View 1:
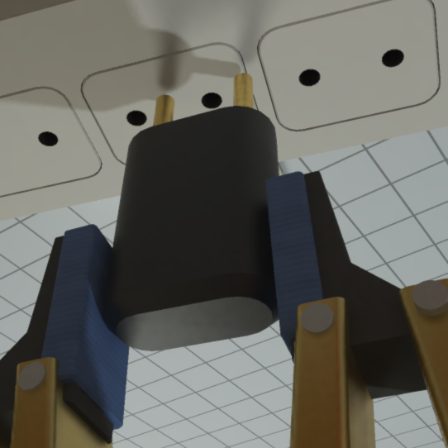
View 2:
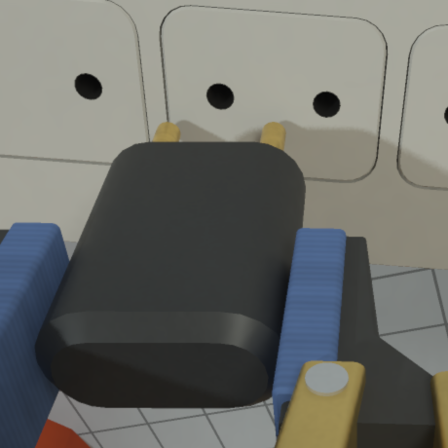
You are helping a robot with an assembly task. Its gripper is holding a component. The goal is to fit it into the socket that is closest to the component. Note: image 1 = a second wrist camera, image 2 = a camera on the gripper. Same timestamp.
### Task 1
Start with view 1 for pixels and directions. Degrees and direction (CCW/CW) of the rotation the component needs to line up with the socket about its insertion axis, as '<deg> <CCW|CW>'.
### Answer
4 CW
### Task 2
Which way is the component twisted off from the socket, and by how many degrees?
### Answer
Counterclockwise, 4°
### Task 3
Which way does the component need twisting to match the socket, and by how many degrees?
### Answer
Clockwise, 4°
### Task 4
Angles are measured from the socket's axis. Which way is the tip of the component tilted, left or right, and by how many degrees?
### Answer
Right, 2 degrees
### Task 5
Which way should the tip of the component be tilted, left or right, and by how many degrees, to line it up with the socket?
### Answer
Left, 2 degrees
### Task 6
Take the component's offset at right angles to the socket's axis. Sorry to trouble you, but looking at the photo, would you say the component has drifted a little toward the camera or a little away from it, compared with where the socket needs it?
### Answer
toward
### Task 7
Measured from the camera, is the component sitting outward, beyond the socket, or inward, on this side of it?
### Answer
Inward
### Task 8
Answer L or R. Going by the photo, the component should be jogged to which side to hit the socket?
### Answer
L
